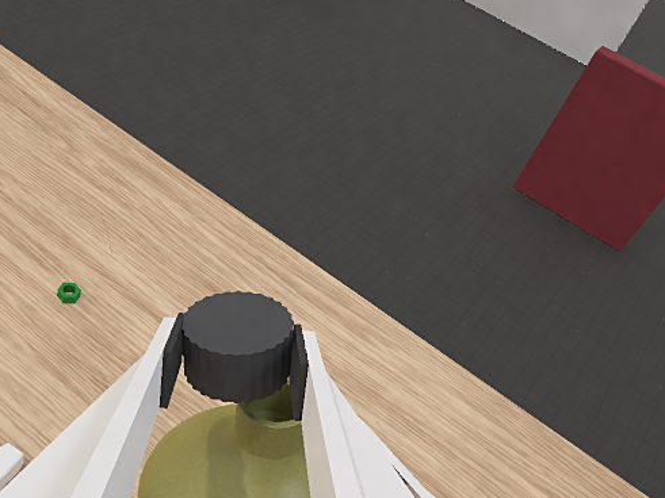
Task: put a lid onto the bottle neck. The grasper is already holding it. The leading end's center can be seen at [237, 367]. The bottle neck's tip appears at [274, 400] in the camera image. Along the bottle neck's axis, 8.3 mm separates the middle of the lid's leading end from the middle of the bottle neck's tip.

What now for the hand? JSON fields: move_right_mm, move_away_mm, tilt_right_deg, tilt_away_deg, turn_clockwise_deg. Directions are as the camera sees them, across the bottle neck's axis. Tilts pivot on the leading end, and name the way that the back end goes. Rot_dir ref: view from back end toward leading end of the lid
{"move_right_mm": 8.7, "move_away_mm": 0.4, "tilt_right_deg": 5, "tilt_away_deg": 0, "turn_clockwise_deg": 0}
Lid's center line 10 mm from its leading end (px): [237, 328]
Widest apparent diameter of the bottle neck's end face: 75 px
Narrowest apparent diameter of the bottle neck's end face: 50 px
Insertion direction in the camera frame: [-0.10, 0.83, 0.55]
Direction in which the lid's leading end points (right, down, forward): [-0.02, 0.83, 0.55]
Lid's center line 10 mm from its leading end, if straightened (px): [241, 329]
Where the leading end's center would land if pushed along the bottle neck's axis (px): [234, 397]
